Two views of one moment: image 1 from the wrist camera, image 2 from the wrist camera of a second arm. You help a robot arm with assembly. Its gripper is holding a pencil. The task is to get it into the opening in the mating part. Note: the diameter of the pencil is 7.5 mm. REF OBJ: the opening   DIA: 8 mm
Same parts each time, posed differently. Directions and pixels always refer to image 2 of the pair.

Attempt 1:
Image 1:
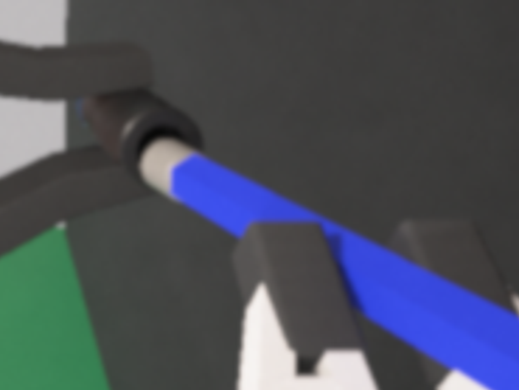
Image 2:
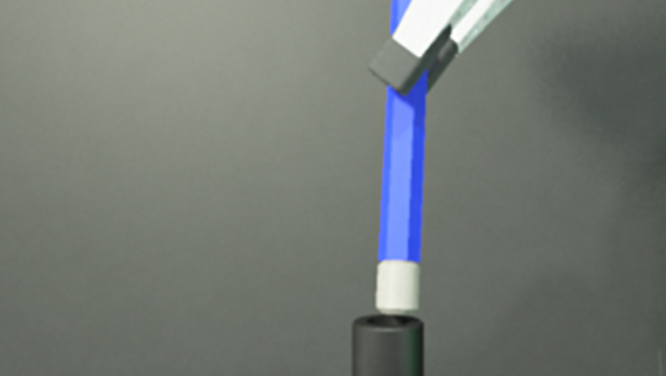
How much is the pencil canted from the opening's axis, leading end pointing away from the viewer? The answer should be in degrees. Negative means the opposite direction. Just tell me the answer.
-11
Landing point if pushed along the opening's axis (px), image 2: (397, 321)
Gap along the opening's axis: 1 mm

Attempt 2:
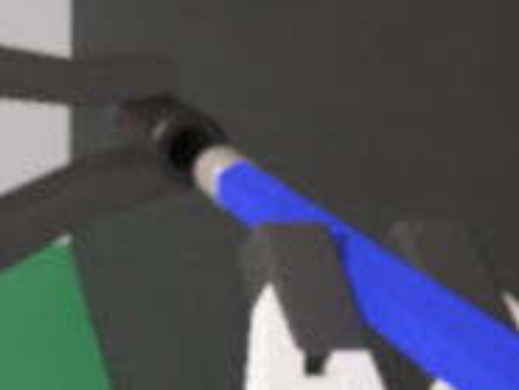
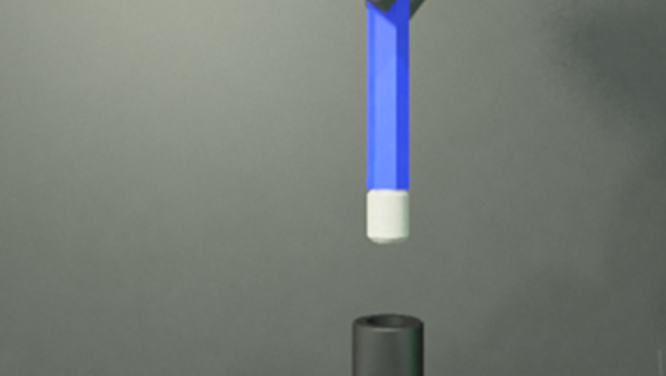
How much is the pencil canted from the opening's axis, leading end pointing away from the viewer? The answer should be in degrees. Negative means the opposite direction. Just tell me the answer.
0
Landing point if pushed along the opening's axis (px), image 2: (388, 320)
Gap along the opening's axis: 14 mm

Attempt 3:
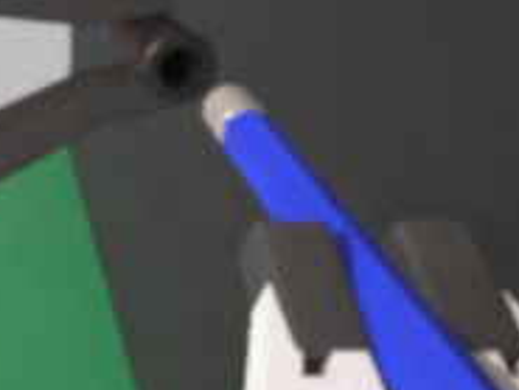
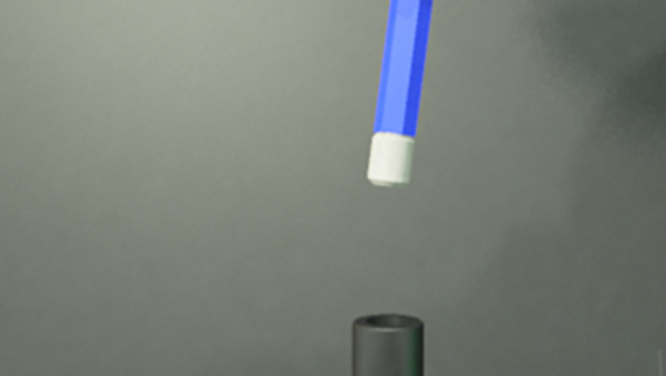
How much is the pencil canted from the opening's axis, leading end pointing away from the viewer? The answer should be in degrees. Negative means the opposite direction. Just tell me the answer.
+2
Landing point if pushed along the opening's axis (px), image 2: (387, 320)
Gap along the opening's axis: 24 mm

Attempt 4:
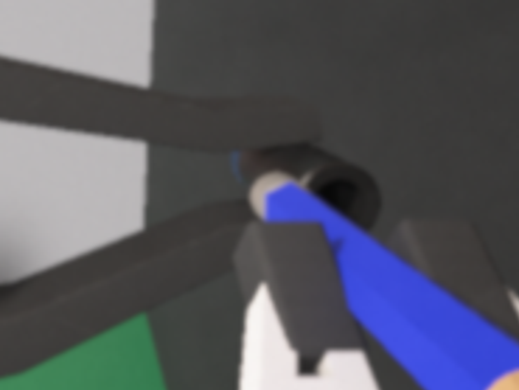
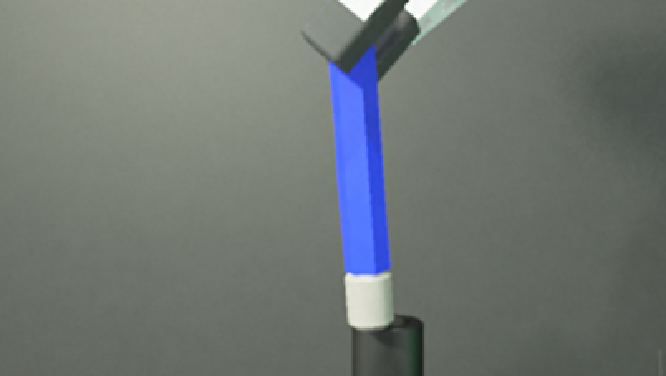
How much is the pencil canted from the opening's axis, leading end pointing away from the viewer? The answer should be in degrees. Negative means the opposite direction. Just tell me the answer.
+6
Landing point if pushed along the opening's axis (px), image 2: (371, 333)
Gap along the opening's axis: 1 mm

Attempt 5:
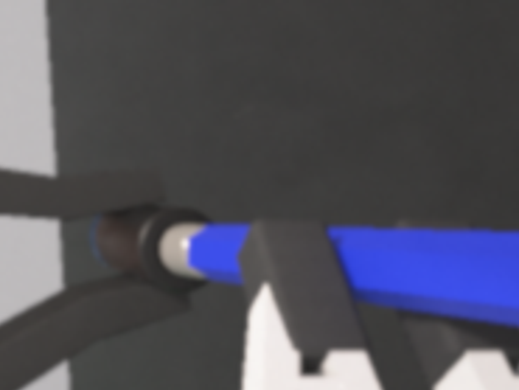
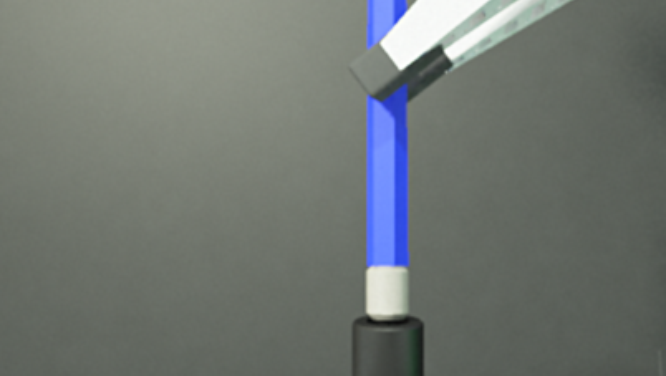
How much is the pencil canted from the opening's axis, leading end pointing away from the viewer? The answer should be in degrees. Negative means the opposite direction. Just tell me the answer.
-7
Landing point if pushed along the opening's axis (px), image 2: (387, 321)
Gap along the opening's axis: 0 mm
